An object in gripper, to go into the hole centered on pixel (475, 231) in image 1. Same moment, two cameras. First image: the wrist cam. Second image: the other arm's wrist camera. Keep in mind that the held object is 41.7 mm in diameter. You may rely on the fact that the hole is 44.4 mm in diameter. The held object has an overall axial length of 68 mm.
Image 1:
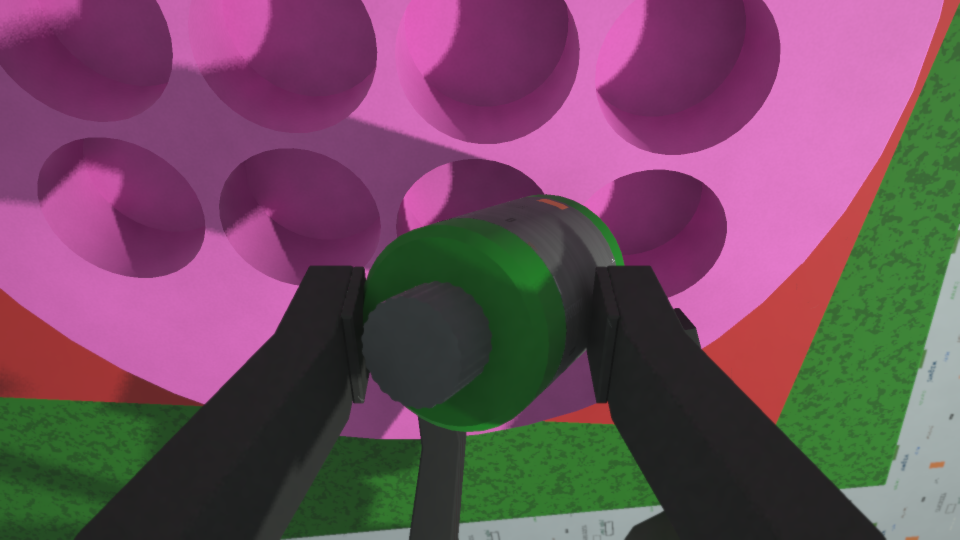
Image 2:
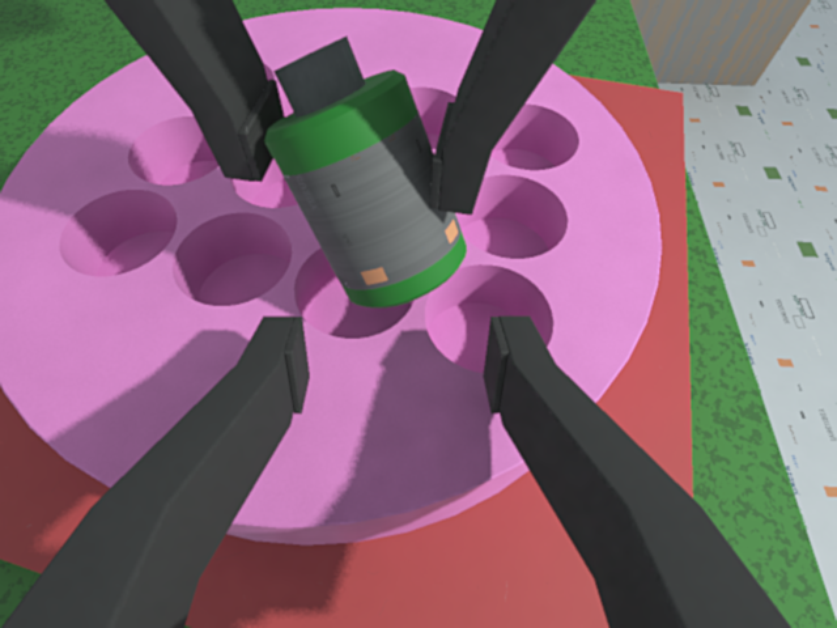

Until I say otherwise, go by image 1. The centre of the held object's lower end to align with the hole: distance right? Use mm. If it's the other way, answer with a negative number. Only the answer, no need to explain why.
-19.2
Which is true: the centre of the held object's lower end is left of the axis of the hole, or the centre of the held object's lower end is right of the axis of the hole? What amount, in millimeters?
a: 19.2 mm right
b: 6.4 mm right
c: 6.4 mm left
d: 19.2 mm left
a
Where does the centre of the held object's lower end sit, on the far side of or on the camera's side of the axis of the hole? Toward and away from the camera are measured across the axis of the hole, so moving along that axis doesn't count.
Far side
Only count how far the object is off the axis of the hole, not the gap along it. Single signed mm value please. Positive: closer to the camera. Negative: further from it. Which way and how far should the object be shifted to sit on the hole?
4.3
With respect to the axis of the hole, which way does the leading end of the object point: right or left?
Right
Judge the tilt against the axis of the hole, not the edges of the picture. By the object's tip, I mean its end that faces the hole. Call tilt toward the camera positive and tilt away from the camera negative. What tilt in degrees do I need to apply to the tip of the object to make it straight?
+23°
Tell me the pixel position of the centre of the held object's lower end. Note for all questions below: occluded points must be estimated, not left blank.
(549, 272)
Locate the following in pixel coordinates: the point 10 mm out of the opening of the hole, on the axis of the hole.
(475, 250)
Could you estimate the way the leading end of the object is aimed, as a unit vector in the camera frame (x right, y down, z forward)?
[0.45, -0.20, 0.87]
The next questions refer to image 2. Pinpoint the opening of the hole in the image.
(355, 285)
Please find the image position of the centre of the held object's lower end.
(407, 272)
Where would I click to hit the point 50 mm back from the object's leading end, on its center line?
(340, 122)
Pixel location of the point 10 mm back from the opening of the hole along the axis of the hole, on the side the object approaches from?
(353, 268)
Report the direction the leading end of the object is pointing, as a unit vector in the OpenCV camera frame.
[0.38, 0.78, 0.50]
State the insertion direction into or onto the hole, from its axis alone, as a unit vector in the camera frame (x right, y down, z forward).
[0.01, 0.52, 0.86]
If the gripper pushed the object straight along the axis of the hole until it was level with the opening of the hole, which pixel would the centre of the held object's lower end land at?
(407, 300)
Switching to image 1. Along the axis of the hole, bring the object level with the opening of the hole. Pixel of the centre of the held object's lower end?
(544, 239)
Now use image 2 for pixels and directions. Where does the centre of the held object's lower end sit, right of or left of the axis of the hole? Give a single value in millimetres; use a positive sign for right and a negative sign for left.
18.0
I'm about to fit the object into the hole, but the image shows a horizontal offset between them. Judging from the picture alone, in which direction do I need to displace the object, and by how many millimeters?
Left, 18.0 mm.
